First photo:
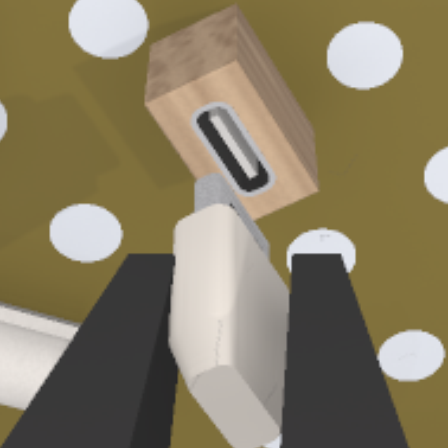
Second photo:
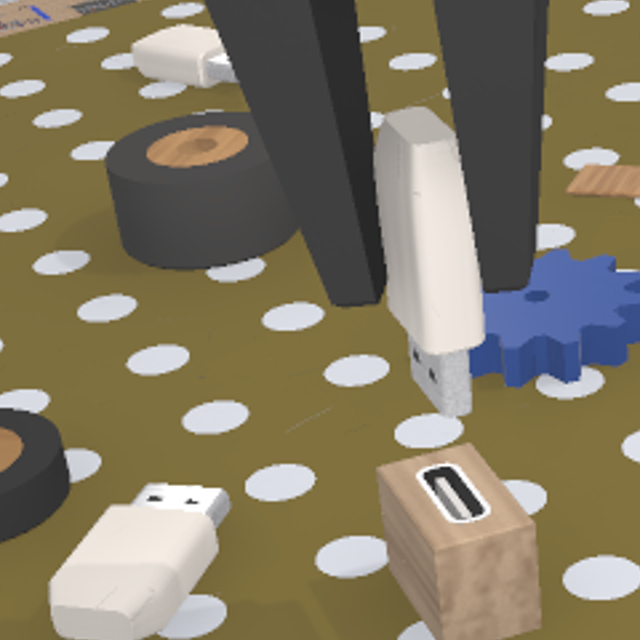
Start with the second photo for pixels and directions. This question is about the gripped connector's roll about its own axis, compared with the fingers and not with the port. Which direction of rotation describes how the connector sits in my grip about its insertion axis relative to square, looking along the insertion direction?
Counterclockwise
